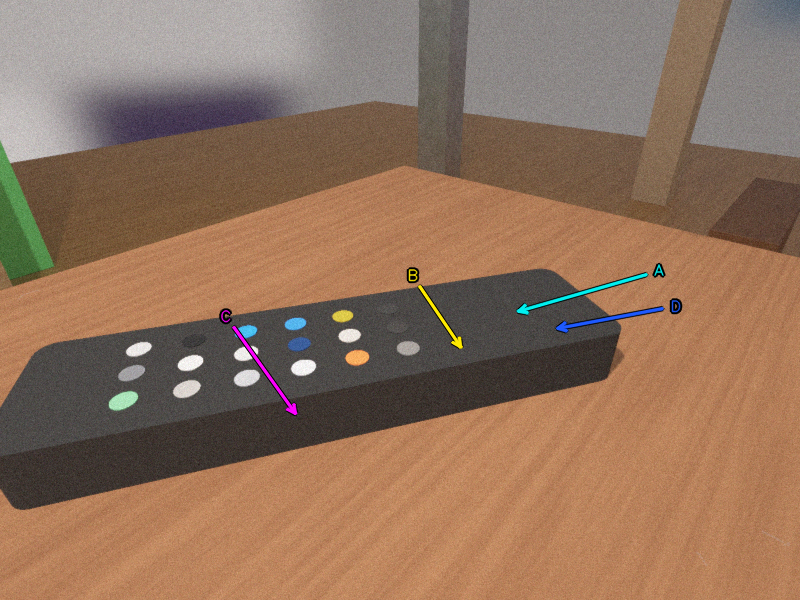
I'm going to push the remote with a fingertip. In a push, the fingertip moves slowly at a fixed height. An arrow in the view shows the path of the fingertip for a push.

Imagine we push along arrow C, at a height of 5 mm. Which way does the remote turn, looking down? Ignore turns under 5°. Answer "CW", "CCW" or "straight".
CCW
